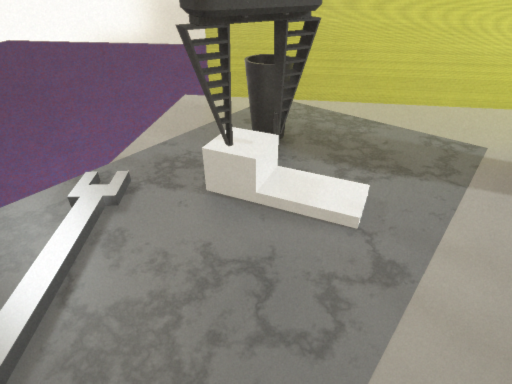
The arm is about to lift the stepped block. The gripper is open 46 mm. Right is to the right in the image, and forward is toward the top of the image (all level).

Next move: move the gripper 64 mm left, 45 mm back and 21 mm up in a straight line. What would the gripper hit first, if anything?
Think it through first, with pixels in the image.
Path of the gripper's tip: [254, 138] to [170, 137]
Height above the table: 62 mm to 83 mm
Nothing is in the way.
Answer: Nothing
